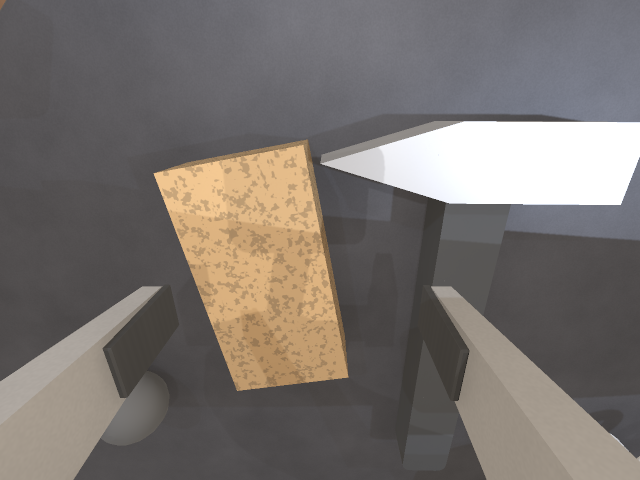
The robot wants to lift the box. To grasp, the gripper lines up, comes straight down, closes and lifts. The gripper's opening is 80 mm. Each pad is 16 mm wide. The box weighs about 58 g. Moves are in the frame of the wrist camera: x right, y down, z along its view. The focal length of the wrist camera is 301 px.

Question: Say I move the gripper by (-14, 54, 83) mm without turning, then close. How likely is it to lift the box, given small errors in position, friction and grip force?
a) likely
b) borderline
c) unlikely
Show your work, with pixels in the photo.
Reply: Open fingertips: (217, 364) and (350, 365)
Their height above the table: 12 mm
Way in: clear.
The fingers overlap it by 20 mm from their tips.
They meet a corner or a slope.
That's too steep for friction to hold.
Answer: c

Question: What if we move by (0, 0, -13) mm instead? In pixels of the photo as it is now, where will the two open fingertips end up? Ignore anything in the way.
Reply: (153, 314) and (436, 315)

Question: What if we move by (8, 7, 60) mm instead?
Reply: (245, 293) and (397, 293)

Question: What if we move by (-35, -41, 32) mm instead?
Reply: (129, 195) and (312, 194)

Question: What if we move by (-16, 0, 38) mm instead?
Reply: (179, 287) and (355, 287)
